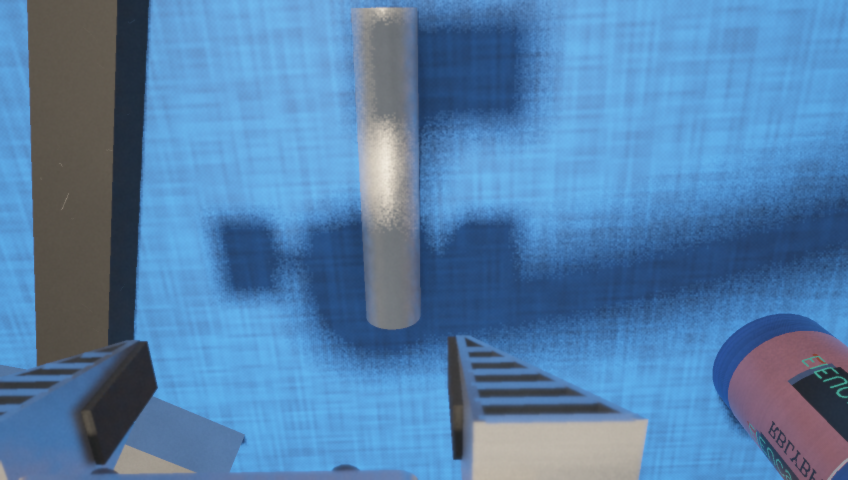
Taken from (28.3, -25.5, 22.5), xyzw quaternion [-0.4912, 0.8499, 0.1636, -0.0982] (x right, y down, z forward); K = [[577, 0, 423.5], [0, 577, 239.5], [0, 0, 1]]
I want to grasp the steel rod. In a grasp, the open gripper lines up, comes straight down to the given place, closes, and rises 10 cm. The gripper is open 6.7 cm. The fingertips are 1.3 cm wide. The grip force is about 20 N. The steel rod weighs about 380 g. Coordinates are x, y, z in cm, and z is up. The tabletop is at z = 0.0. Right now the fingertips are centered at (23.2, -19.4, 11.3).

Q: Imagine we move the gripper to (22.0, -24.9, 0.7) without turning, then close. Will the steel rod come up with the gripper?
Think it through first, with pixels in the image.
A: Open fingertips: (400, 168) and (572, 166)
Their height above the table: 0.7 cm
Way in: a finger hits the steel rod at (388, 196).
Answer: No.
